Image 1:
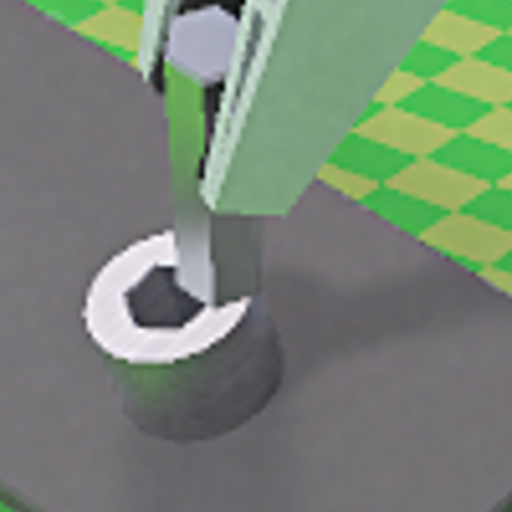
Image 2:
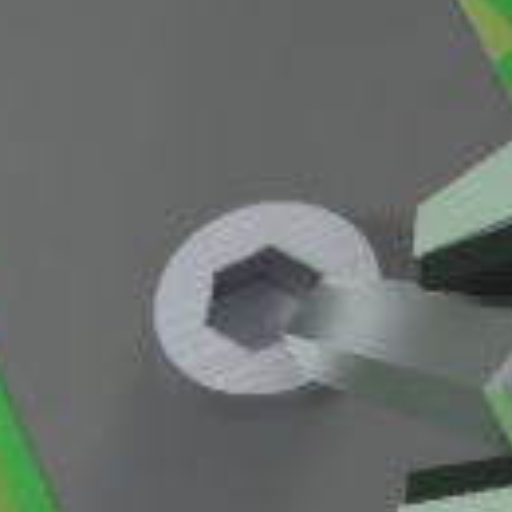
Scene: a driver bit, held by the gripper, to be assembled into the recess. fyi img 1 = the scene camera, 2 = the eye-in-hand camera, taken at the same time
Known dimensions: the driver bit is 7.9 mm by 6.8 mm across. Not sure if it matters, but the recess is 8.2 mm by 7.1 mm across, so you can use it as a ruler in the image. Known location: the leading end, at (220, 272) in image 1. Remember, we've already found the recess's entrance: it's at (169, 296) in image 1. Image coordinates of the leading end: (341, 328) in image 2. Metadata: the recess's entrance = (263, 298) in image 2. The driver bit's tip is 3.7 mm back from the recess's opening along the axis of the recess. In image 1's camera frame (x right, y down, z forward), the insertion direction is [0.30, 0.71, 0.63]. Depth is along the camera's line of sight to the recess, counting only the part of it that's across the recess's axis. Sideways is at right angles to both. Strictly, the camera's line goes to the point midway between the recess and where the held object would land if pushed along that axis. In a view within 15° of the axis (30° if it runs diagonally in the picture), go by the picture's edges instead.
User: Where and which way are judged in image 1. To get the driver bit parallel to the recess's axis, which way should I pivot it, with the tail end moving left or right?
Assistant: Left
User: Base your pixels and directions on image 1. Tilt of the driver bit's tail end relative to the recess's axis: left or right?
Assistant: Right
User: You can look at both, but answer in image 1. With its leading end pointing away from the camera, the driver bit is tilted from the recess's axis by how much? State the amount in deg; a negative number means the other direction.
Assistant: 18
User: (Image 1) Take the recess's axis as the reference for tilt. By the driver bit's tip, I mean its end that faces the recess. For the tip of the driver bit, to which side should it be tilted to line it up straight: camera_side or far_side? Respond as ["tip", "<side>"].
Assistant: ["tip", "camera_side"]
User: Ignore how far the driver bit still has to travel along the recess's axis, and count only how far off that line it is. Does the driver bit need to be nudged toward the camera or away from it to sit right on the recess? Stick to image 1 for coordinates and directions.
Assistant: Away from it
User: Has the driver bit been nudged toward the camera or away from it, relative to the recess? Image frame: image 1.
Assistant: Toward it
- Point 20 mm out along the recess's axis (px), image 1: (105, 138)
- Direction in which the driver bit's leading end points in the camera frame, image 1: [0.07, 0.54, 0.84]
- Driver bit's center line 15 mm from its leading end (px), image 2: (411, 345)
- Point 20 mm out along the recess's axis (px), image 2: (298, 213)
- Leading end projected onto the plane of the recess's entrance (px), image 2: (333, 341)
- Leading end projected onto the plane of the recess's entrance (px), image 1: (232, 301)
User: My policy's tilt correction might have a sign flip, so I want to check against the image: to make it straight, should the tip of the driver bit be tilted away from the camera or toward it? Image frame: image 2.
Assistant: The tip should be tilted toward the camera.
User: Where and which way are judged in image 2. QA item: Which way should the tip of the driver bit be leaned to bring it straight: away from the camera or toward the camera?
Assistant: The tip should be leaned 15° toward the camera.
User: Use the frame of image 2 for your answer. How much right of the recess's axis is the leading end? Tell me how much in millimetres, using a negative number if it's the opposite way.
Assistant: 6
